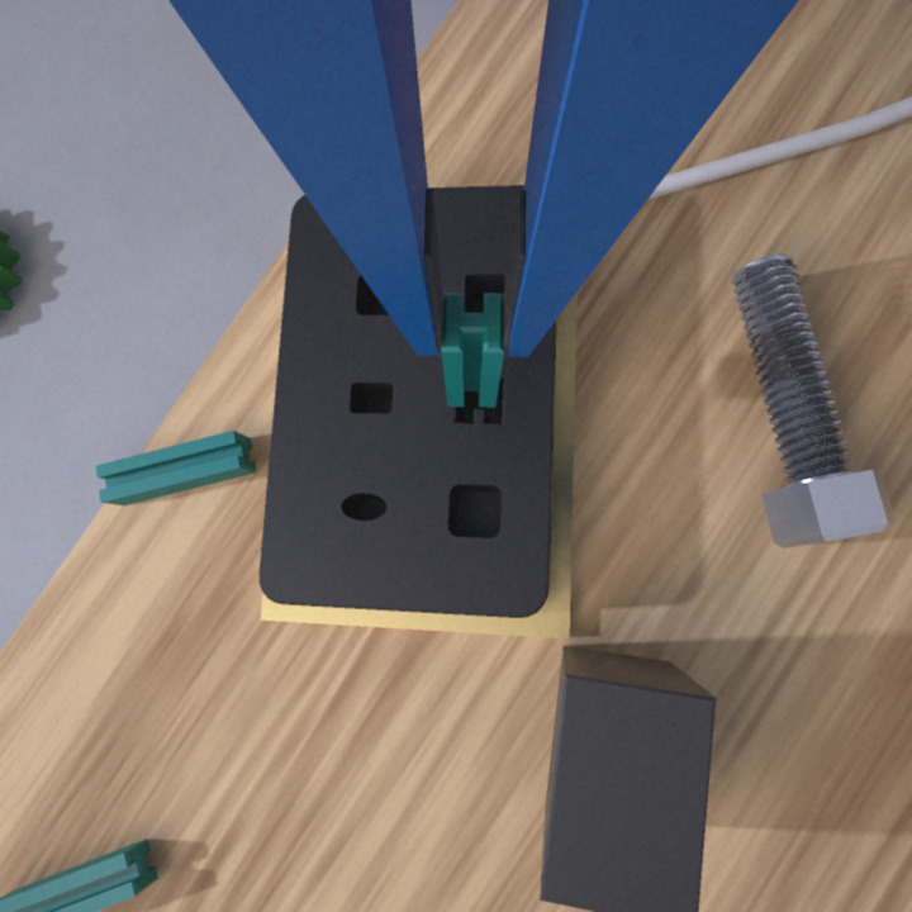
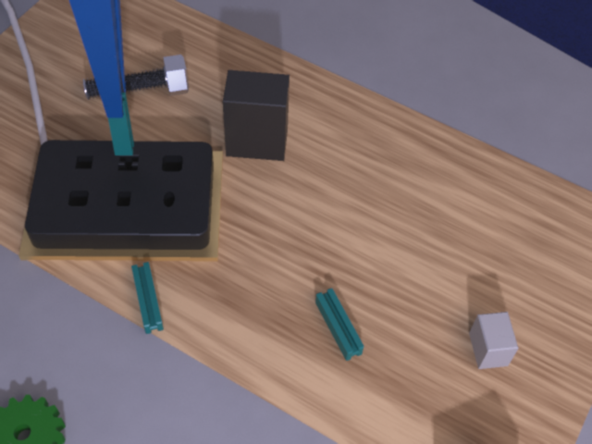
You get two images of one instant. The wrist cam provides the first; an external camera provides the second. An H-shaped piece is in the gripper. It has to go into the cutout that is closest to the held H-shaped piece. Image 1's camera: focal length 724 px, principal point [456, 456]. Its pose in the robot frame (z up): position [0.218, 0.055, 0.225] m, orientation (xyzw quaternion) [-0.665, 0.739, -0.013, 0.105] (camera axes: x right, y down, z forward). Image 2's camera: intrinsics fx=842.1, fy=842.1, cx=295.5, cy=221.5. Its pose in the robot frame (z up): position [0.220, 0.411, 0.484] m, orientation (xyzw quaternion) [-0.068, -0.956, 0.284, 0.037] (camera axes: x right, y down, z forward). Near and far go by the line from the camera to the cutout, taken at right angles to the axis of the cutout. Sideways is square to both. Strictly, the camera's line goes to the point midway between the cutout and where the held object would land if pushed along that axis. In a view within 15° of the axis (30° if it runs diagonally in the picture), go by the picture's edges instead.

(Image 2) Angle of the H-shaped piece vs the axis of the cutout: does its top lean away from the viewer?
Yes

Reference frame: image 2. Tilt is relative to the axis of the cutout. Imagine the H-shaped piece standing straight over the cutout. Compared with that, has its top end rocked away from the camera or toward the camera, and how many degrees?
Away from the camera, 7 degrees.

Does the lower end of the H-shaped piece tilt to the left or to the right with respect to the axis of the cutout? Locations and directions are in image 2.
Left

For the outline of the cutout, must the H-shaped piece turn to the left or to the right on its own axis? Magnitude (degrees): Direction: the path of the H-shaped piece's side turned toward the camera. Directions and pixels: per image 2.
Left, 1°

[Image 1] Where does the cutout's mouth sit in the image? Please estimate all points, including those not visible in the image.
[479, 399]

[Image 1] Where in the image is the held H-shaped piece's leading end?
[472, 384]

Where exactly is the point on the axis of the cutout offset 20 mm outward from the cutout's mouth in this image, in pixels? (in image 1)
[470, 378]

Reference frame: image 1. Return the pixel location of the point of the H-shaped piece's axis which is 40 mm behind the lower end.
[473, 327]

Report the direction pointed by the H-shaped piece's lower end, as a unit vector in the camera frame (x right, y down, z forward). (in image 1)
[0.02, 0.16, 0.99]

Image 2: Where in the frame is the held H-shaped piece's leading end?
[124, 150]

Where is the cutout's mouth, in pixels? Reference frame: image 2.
[128, 162]

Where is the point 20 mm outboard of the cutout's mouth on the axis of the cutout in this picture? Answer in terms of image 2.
[124, 143]

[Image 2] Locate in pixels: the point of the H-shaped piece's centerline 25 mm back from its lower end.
[119, 120]

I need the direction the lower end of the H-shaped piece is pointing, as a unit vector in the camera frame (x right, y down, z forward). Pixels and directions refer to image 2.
[-0.03, 0.65, 0.76]

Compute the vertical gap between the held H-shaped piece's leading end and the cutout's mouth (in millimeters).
14 mm

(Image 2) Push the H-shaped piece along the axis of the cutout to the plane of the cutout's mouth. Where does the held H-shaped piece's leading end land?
[127, 163]

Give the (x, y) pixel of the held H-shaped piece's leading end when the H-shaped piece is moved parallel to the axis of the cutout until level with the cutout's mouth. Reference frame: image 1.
[478, 398]
